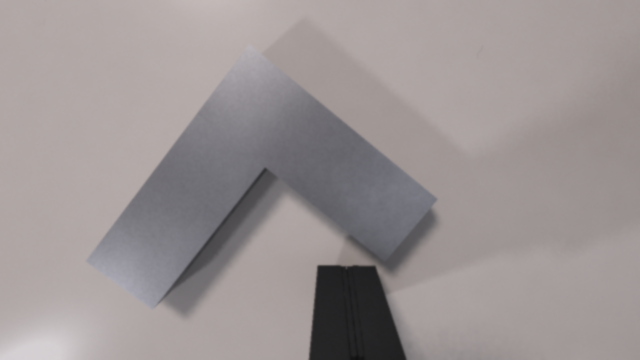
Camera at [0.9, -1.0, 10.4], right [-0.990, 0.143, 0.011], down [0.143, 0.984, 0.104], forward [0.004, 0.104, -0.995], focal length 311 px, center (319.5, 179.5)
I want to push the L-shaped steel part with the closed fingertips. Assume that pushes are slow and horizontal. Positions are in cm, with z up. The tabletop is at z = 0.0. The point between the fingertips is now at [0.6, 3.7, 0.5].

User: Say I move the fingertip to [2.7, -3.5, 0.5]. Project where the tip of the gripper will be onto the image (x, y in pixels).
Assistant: [245, 74]

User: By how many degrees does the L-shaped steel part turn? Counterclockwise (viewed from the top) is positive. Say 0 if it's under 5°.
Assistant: 41

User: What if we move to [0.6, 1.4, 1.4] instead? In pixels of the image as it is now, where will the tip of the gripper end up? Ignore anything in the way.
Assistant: [335, 226]

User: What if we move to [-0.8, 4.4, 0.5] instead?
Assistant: [389, 301]

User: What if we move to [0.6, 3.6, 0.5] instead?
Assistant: [344, 283]
